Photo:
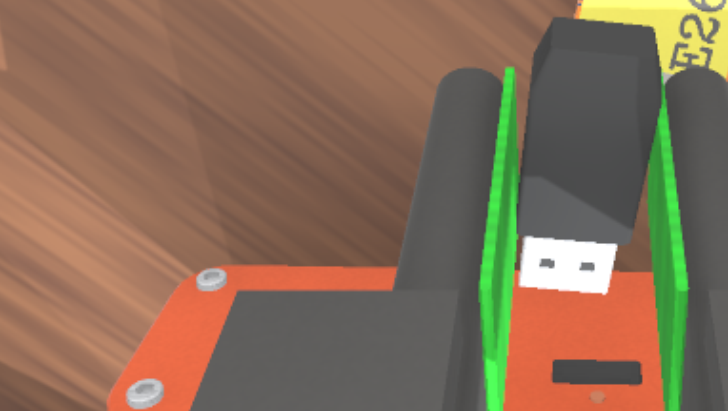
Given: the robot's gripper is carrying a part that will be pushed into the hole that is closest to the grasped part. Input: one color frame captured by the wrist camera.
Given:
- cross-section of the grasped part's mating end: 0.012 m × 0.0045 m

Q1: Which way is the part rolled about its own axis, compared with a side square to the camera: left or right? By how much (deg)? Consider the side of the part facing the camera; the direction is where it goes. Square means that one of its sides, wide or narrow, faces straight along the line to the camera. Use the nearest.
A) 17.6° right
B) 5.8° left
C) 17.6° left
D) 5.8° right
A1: D
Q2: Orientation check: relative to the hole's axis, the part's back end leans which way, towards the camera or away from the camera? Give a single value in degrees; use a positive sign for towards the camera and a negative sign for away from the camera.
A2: 19.5
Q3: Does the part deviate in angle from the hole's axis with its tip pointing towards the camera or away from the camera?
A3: Away
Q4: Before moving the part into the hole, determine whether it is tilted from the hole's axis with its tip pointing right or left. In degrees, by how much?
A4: 5.6° left
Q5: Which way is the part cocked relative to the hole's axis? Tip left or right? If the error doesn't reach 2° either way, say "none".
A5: Left
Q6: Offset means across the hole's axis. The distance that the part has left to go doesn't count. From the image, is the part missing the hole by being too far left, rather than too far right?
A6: Yes
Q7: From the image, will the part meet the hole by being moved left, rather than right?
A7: No
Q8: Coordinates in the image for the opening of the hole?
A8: [596, 372]
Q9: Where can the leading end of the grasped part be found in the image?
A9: [563, 277]
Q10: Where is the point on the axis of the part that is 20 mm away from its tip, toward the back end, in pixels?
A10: [579, 179]
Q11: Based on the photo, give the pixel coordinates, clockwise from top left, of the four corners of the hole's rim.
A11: [552, 359], [640, 360], [642, 385], [551, 383]
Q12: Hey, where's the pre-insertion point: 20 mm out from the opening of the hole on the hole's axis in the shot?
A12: [600, 249]
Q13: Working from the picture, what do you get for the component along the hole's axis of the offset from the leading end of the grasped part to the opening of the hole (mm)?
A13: 16
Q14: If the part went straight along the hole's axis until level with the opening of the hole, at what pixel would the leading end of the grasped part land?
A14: [561, 372]
